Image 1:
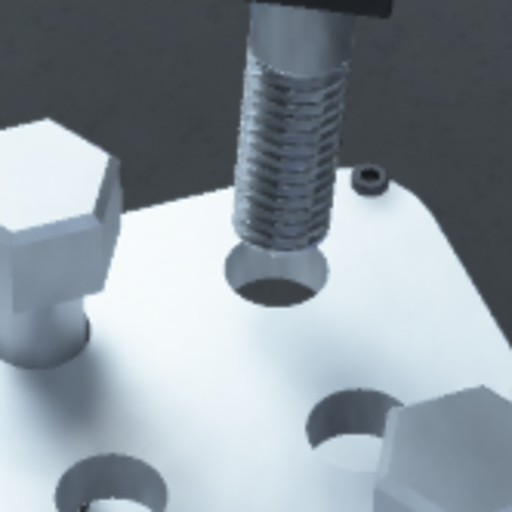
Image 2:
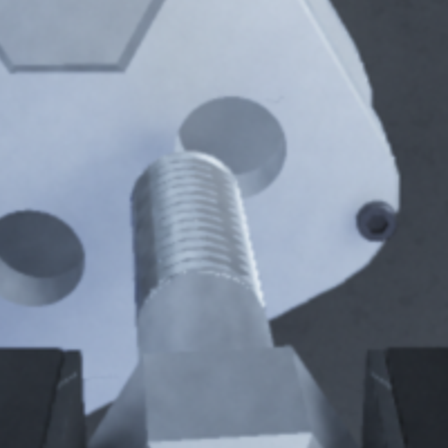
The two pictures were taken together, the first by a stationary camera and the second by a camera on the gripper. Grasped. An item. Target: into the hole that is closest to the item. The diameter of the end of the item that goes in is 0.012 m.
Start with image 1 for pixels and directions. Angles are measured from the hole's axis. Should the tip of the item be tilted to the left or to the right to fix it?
The tip should be tilted to the right.
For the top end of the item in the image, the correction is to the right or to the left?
left
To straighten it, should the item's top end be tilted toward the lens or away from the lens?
Toward the lens, 4 degrees.
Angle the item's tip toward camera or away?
away
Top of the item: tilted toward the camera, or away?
Away
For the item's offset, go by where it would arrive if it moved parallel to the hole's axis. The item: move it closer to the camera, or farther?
Farther
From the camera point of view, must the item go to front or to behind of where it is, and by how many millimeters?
To behind, 5.0 mm
